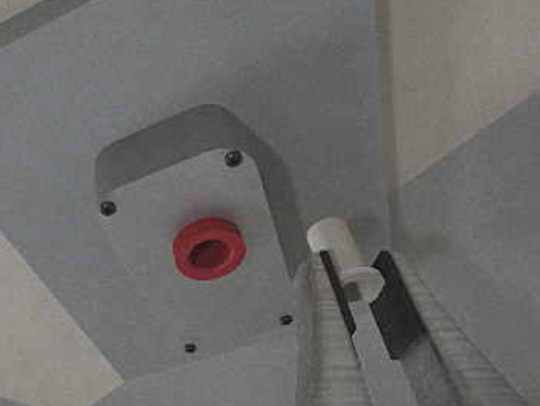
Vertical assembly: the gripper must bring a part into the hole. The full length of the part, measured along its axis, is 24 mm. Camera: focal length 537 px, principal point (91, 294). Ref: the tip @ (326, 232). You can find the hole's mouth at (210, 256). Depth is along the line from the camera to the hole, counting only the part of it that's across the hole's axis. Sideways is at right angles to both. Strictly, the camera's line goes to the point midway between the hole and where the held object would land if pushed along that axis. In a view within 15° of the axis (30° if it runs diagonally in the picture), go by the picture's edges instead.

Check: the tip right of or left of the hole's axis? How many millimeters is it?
34.7 mm right
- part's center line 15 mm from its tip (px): (343, 268)
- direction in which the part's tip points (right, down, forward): [-0.03, -0.75, 0.66]
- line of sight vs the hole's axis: 47 deg
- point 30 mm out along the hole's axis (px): (229, 329)
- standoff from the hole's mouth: 6.4 mm
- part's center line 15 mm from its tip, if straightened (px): (344, 268)
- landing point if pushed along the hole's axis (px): (319, 218)
